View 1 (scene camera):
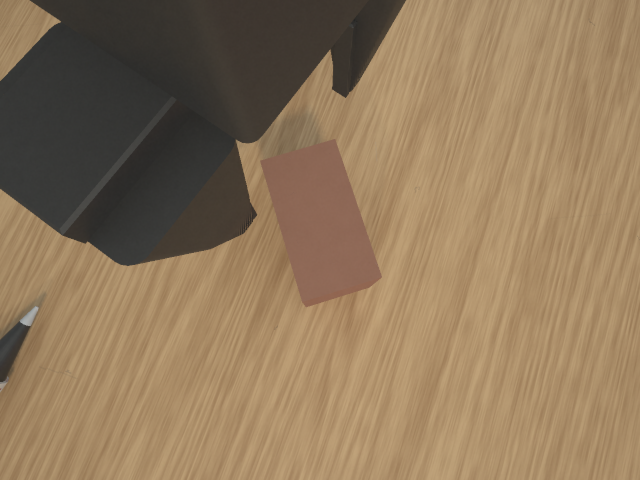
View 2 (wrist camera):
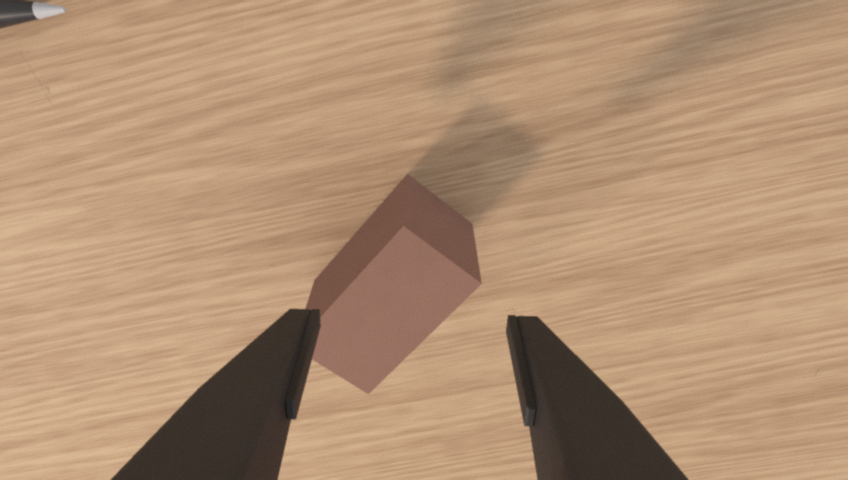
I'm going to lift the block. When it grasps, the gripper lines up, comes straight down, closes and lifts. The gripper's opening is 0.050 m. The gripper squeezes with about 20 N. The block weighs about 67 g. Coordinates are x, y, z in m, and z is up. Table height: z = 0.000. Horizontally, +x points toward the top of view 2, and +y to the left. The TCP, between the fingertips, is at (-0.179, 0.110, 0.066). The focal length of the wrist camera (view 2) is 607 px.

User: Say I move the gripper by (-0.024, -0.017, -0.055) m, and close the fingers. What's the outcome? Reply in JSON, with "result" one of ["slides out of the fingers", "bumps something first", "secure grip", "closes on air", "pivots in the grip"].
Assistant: {"result": "bumps something first"}

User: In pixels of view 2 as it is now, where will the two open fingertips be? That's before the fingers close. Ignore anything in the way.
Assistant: (396, 284) and (532, 288)

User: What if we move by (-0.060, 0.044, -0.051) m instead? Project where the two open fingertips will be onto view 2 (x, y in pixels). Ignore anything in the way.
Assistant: (241, 368) and (369, 372)

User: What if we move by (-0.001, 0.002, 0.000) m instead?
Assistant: (314, 319) and (500, 325)

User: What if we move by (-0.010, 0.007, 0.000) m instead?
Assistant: (296, 346) and (477, 352)

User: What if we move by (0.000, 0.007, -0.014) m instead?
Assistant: (303, 289) and (476, 294)

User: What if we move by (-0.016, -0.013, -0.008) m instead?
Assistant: (372, 345) and (543, 350)

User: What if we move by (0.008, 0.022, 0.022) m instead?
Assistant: (208, 343) and (425, 350)

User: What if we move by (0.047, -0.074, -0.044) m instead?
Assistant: (581, 102) and (748, 108)
